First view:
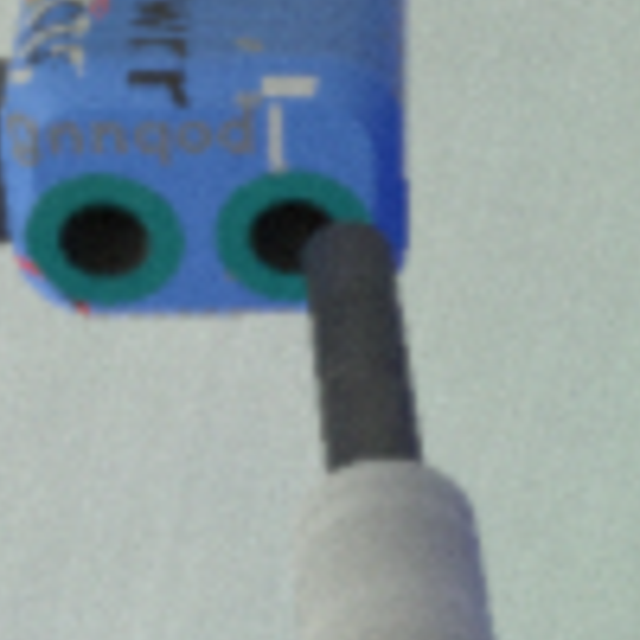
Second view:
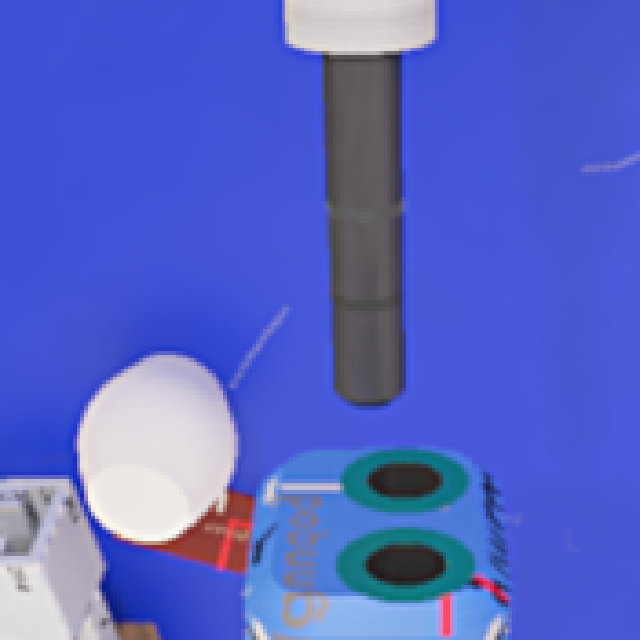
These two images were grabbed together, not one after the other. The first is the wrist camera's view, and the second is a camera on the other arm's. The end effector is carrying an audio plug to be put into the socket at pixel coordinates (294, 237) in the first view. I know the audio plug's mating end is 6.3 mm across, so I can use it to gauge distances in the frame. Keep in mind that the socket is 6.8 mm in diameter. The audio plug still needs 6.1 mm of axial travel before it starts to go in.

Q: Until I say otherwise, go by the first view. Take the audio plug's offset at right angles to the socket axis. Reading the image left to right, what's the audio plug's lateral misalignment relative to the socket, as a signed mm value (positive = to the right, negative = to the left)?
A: +3.8 mm
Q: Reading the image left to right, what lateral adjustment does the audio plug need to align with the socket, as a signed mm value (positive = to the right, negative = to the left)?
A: -3.8 mm
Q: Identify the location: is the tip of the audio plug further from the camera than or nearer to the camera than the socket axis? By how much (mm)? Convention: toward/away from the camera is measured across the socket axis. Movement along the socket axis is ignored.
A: 3.2 mm nearer
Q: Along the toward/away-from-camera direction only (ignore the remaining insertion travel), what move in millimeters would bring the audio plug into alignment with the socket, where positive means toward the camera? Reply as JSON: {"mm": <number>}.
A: {"mm": -3.2}
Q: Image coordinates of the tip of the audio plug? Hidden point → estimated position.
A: (347, 250)
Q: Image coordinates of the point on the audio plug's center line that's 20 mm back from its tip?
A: (370, 430)
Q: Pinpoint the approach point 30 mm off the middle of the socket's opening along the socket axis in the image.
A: (284, 509)
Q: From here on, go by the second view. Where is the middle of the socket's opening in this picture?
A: (404, 480)
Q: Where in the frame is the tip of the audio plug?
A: (369, 398)
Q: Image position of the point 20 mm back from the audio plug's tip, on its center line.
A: (364, 167)
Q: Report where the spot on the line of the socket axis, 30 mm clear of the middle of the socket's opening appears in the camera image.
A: (402, 140)
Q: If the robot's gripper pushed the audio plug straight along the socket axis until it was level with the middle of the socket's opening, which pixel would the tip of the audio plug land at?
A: (371, 458)
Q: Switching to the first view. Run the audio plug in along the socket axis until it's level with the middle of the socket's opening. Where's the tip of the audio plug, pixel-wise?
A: (348, 200)
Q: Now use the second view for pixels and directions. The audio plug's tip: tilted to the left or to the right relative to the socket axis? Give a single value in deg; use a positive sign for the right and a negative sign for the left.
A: 0.2
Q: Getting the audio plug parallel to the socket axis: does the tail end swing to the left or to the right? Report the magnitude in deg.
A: 0.2° right
